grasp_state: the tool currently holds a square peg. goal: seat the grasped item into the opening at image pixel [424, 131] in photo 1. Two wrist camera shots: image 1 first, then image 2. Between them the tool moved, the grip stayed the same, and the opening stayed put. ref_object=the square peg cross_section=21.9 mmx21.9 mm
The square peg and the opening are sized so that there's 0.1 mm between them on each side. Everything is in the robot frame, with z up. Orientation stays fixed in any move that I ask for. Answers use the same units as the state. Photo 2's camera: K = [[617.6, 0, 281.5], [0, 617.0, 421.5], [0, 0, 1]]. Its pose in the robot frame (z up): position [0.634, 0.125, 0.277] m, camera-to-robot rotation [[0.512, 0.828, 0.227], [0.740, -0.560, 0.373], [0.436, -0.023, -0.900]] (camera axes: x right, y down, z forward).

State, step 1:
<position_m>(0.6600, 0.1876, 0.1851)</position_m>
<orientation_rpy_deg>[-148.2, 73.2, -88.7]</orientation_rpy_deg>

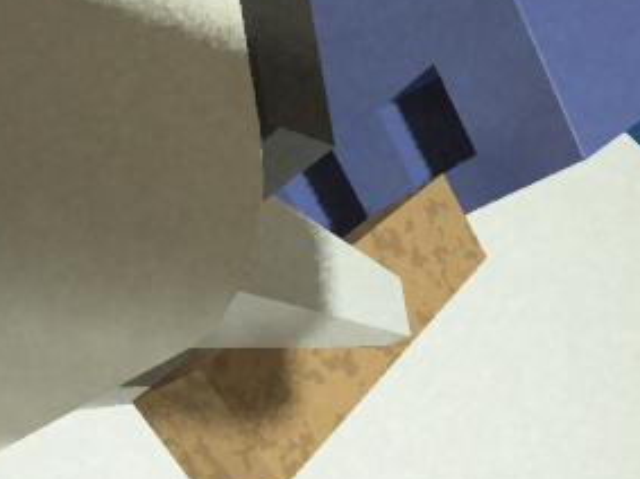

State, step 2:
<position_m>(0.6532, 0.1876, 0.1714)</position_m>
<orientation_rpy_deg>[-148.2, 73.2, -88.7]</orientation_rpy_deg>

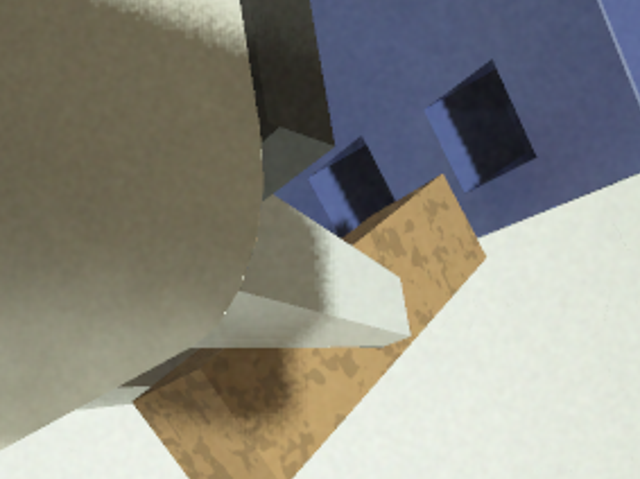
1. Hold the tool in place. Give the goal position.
(0.6532, 0.1876, 0.1714)
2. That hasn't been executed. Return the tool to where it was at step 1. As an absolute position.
(0.6600, 0.1876, 0.1851)
